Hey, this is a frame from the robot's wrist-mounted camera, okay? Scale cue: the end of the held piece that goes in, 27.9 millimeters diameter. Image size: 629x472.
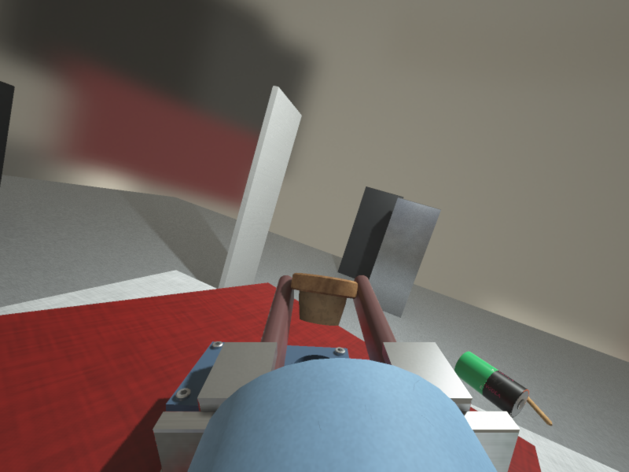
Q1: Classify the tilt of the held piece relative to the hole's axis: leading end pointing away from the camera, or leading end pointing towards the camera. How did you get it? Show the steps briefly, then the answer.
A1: Leading end at x=319, y=321
20 mm back along its center line: x=323, y=286
If it were straight, that would be at x=320, y=288
The difference has a component of 3.7 px away from the camera
At about 0.56 px/mm, that's 3.7 / 0.56 = 6.6 mm
Its back end leans asin(6.6 / 20) = 19° that way, so its leading end points towards the camera
Final answer: Towards
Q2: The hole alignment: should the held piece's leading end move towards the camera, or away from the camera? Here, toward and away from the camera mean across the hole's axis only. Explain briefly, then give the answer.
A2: Leading end at x=319, y=321, hole at x=316, y=369
Gap along the axis ≈ 26.7 mm
Pushed straight in, it lands at x=316, y=364
Its miss has a component of 4.9 px away from the camera
Scale that way ≈ 1.08 px/mm
Offset = 4.9 / 1.08 = 4.5 mm
Final answer: Towards
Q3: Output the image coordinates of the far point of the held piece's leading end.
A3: x=318, y=319
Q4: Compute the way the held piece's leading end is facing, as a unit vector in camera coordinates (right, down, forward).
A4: [-0.15, 0.97, -0.20]
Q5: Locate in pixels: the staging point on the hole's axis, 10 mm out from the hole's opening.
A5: x=317, y=353
